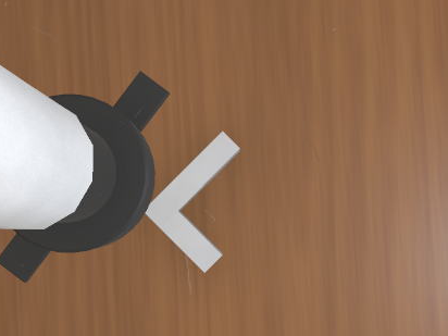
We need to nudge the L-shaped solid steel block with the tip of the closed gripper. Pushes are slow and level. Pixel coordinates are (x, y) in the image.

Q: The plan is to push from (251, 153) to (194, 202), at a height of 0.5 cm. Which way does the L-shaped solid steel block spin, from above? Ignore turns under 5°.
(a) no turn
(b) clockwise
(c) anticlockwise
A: a
